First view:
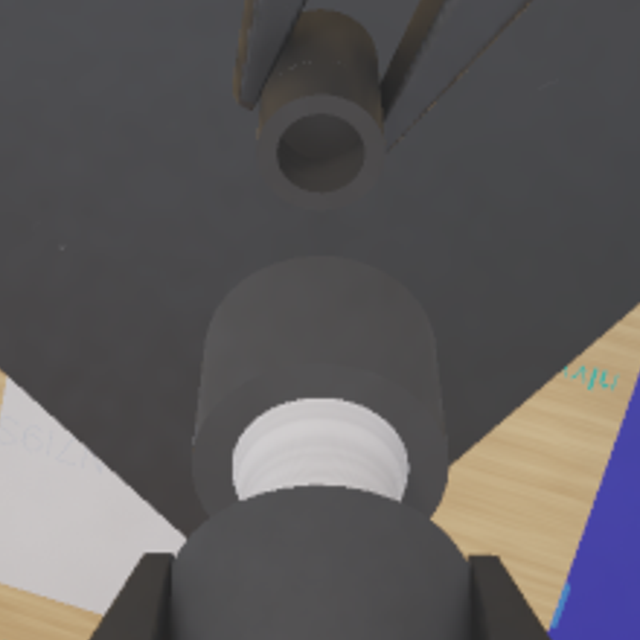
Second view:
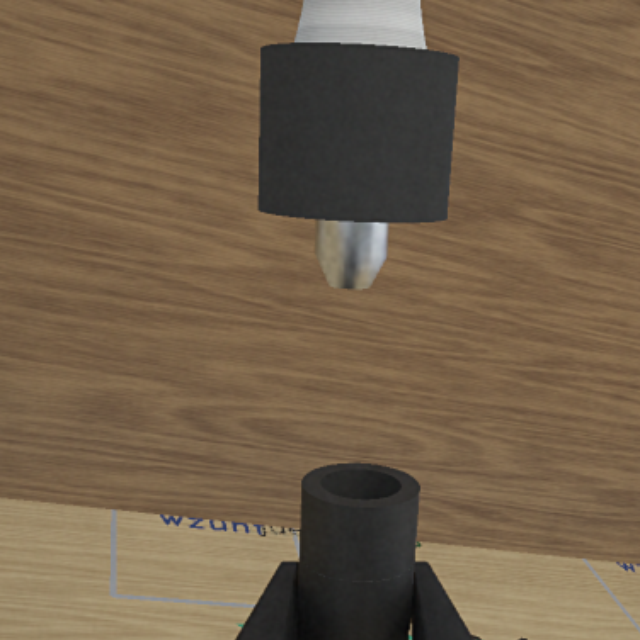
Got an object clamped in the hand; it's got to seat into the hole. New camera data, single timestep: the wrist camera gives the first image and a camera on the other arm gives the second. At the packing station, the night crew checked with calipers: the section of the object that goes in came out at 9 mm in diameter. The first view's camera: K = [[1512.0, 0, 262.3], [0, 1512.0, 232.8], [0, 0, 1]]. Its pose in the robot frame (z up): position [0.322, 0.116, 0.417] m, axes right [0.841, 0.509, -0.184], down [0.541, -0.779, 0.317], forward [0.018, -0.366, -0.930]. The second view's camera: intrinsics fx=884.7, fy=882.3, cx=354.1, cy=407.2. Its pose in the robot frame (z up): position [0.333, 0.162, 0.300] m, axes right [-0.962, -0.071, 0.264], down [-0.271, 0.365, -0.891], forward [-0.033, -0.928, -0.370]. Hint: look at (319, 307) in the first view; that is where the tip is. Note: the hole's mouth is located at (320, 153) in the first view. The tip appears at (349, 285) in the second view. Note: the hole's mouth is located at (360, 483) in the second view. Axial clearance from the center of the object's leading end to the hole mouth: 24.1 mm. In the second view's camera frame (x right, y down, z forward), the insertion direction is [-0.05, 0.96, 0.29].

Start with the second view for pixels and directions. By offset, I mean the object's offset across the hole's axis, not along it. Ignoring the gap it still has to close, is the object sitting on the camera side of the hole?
No
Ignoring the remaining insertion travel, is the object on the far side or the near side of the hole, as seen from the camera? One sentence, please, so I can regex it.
It is on the far side.
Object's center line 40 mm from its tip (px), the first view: (320, 573)
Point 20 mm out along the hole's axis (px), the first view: (321, 239)
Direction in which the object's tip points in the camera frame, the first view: [0.03, -0.49, 0.87]
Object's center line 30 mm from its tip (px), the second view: (361, 23)
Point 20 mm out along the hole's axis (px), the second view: (369, 327)
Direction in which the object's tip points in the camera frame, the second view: [-0.05, 0.96, 0.29]
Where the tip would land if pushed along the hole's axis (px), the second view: (341, 468)
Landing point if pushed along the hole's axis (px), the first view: (319, 197)
